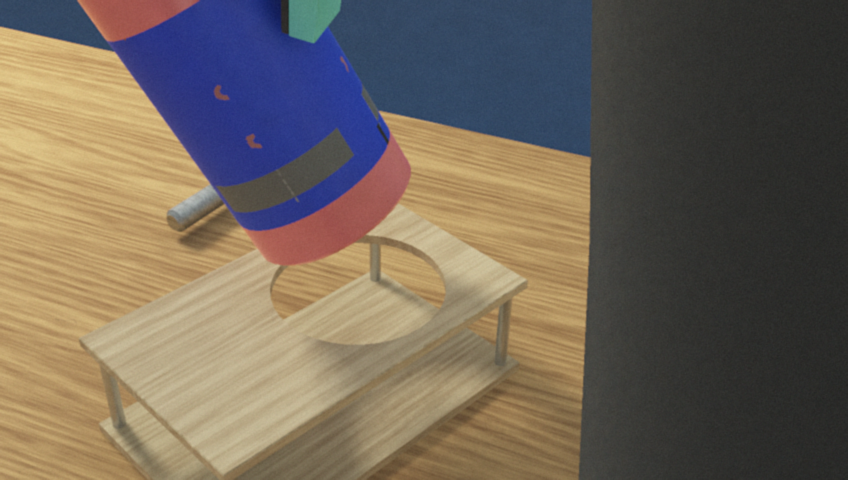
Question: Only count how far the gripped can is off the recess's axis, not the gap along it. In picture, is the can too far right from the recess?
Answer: No

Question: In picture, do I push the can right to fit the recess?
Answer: Yes

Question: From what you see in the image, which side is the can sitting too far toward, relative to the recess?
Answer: The left

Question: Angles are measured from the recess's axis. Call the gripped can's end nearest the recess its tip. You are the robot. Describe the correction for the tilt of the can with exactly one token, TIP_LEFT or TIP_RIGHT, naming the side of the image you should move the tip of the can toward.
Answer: TIP_LEFT

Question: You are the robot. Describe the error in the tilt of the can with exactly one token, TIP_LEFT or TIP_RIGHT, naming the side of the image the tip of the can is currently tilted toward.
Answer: TIP_RIGHT

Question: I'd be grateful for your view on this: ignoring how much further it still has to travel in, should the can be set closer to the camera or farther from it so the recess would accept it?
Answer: closer

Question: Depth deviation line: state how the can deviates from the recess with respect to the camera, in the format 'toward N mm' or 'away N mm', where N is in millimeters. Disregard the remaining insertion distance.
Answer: away 6.6 mm

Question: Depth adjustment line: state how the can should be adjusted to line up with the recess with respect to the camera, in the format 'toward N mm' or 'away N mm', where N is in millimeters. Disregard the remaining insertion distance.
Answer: toward 6.6 mm

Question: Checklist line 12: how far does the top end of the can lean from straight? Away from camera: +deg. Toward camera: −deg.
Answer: 6°

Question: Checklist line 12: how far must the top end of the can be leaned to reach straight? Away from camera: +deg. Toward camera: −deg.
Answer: -6°

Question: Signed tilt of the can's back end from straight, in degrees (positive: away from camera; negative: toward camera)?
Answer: +6°
